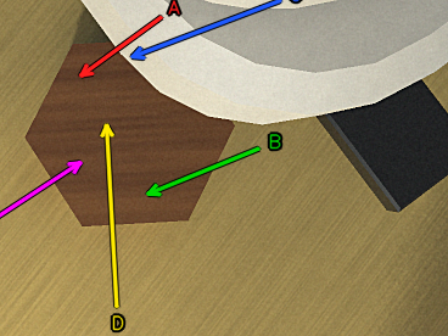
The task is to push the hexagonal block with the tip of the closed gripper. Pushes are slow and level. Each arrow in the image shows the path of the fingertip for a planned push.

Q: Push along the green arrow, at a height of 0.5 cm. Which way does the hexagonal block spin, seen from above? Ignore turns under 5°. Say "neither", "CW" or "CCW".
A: CW
